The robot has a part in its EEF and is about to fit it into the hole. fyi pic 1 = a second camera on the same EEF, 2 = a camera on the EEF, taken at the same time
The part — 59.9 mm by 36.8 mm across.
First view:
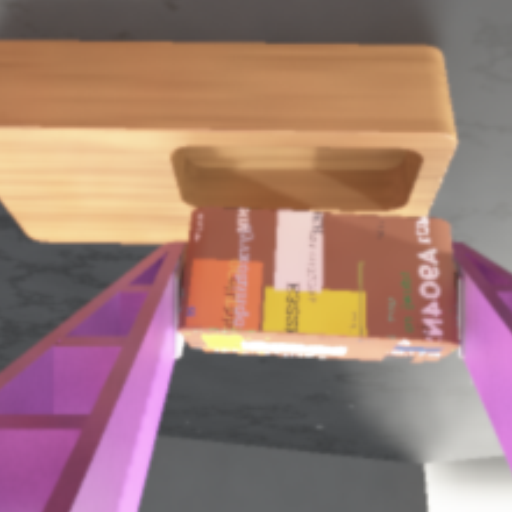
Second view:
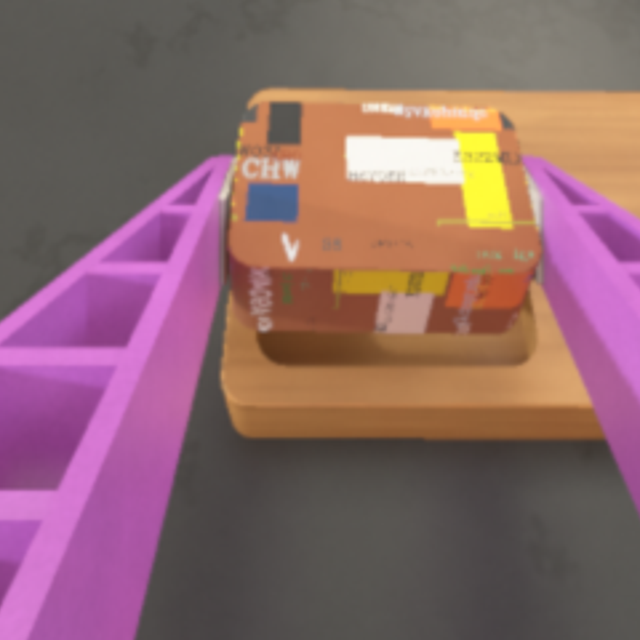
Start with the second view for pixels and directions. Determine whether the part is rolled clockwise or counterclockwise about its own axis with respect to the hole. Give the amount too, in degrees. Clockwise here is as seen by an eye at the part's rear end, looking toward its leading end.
0°
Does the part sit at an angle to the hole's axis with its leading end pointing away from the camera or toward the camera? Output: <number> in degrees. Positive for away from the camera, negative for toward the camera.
-6
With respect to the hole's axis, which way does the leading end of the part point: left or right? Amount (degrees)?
left, 1°
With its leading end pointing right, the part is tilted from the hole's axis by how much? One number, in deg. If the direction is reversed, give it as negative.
-1
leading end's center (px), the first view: (317,233)
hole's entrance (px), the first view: (295,181)
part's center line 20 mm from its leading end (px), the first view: (315,322)
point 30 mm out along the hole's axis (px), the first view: (295,305)
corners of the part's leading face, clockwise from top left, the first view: (188,204), (454,218), (426,256), (203,245)
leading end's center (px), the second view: (372,243)
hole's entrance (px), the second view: (393,269)
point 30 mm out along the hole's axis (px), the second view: (402,210)
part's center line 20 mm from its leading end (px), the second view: (380,192)
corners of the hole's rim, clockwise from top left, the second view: (266,187), (511,188), (543,367), (253,365)
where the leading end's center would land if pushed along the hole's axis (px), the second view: (370,268)
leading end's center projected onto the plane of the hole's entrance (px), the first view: (316,182)
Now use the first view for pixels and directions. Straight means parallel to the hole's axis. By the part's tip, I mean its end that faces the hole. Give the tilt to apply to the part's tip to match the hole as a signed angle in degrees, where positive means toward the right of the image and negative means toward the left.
-2°
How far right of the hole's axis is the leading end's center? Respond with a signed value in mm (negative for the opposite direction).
+5.4
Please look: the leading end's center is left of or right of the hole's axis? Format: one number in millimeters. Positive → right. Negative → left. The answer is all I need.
+5.4
